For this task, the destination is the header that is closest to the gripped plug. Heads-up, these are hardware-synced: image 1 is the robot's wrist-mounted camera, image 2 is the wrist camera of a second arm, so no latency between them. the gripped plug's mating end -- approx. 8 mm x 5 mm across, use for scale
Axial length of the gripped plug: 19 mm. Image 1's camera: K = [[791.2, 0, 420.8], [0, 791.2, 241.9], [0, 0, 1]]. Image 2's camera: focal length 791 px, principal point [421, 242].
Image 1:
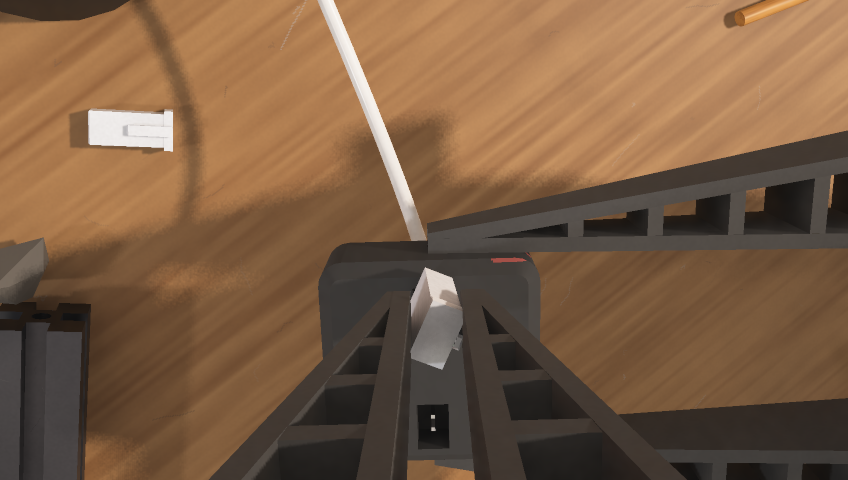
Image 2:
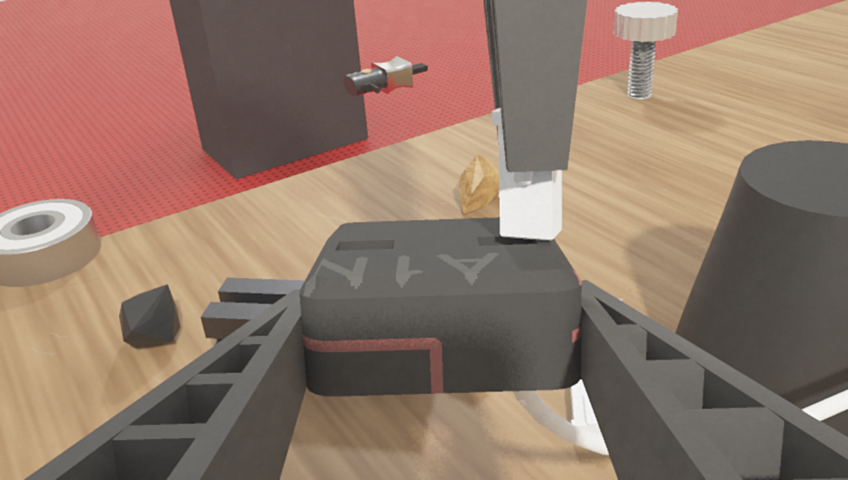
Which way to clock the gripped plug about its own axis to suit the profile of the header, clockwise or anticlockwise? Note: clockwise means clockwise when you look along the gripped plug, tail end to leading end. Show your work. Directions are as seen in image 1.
Across its leading end, its midline runs from [415, 287] to [442, 298]
Matched to the header, that would run from [414, 293] to [444, 292]
So it's rolled about 25° clockwise
Final answer: anticlockwise
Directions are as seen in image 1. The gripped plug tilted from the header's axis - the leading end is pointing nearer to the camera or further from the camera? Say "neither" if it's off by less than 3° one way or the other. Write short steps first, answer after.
Leading end at [429, 293]
10 mm back along its center line: [433, 313]
If it were straight, that would be at [429, 313]
The difference has a component of 1.0 px further from the camera
At about 6.04 px/mm, that's 1.0 / 6.04 = 0.2 mm
Its tail end leans asin(0.2 / 10) = 1° that way, so its leading end points nearer to the camera
Final answer: neither
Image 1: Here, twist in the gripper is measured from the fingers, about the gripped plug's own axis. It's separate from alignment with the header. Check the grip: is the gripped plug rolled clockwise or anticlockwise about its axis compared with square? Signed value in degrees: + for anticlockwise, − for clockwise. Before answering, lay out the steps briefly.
Across its leading end, its midline runs from [415, 287] to [442, 298]
Square in the fingers, that would run from [414, 293] to [444, 292]
So it's rolled about 25° clockwise
Final answer: -25
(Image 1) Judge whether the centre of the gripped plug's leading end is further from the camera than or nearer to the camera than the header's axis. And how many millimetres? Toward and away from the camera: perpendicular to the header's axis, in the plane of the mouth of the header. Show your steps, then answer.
Image 1: leading end at [429, 293], header at [429, 312]
Image 2: leading end at [531, 234], header at [506, 240]
Let g be the gap along the axis, d the offset away from image 1's camera, and s the offset to the right in image 1
s ≈ 0.0 mm
In image 1 it looks -3.3 mm out along the axis: 0.33 g + 0.94 d = -3.3
In image 2 it looks 0.9 mm out along the axis: 0.97 g - 0.02 d - 0.24 s = 0.9
Solving: g = 0.8 mm, d = -3.8 mm
Final answer: 3.8 mm nearer
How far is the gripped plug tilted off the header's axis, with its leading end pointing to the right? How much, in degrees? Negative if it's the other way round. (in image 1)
-4
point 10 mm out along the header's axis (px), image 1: [429, 333]
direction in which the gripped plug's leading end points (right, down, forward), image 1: [-0.05, -0.26, 0.96]
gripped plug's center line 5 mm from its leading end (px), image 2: [530, 202]
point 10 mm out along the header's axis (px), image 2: [505, 175]
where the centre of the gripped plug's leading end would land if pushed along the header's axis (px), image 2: [531, 239]
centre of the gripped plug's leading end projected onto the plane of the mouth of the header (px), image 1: [429, 291]
